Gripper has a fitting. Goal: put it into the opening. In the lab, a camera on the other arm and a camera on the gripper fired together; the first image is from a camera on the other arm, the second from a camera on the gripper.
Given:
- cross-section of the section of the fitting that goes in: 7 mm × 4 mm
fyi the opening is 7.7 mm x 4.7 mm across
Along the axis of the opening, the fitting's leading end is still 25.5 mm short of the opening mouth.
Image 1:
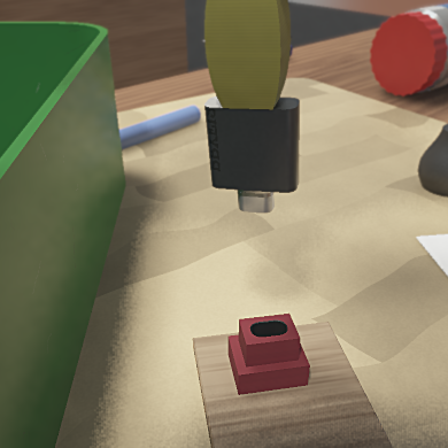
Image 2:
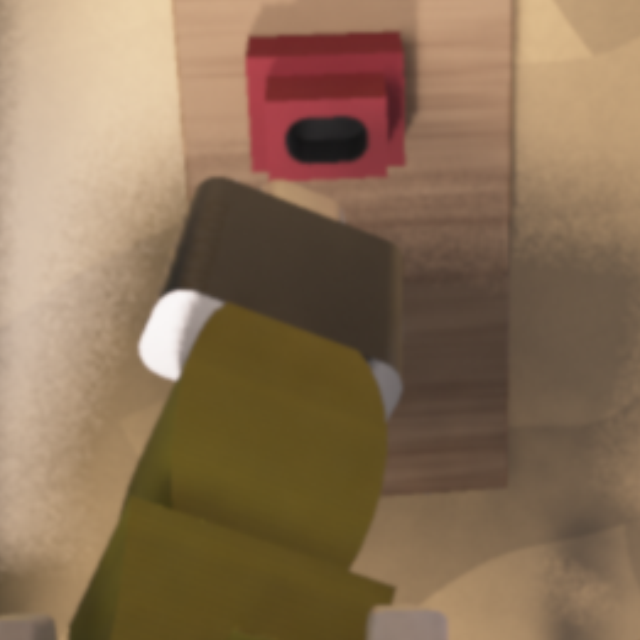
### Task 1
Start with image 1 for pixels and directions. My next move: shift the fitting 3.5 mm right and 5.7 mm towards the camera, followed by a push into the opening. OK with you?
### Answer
Not yet. Swing the fitting's rear end 3.6° right, pivoting on its leading end. Roll it 25.1° counterclockwise, as seen from its rear end. Then make that move, and push it straight in.
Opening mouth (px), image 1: [268, 328]
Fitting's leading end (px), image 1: [256, 207]
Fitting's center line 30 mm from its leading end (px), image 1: [249, 42]
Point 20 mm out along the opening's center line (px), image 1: [273, 248]
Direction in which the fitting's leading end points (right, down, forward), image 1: [0.05, 0.81, 0.58]
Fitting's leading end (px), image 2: [298, 210]
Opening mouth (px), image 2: [327, 140]
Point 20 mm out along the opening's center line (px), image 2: [328, 246]
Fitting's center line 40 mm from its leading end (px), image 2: [232, 604]
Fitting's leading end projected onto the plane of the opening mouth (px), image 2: [302, 79]
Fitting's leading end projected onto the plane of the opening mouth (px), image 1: [253, 311]
